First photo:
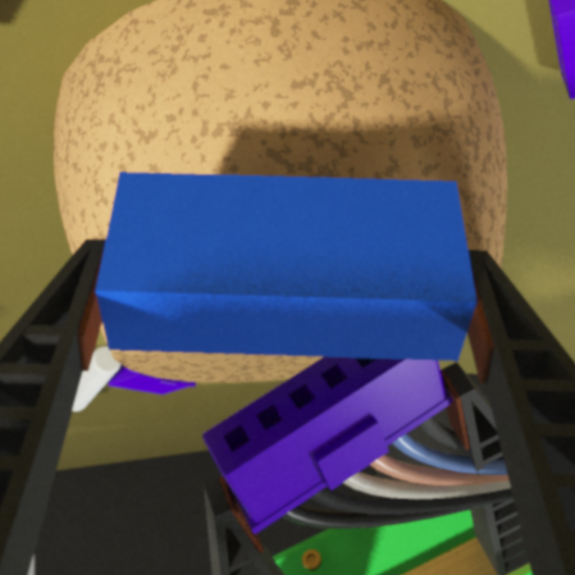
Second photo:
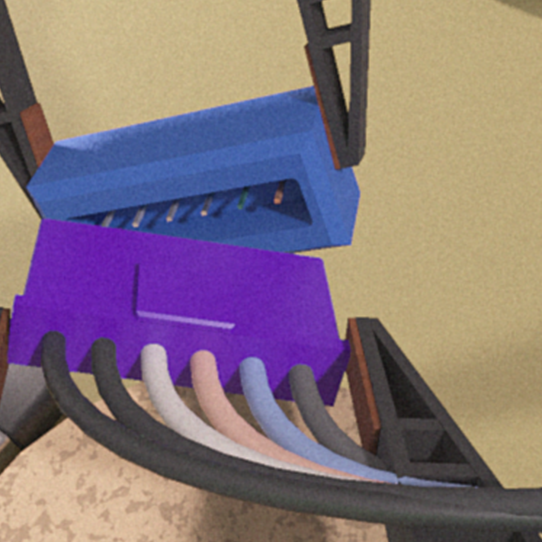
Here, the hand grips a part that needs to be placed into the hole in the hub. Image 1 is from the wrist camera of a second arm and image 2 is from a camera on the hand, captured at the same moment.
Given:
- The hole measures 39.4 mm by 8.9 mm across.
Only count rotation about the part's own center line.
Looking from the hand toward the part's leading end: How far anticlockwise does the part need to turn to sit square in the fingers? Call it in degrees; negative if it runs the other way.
7.8

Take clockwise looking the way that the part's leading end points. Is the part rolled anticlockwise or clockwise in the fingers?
Clockwise

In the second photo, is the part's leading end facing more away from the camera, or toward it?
Away

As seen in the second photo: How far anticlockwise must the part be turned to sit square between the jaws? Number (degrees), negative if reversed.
7.8
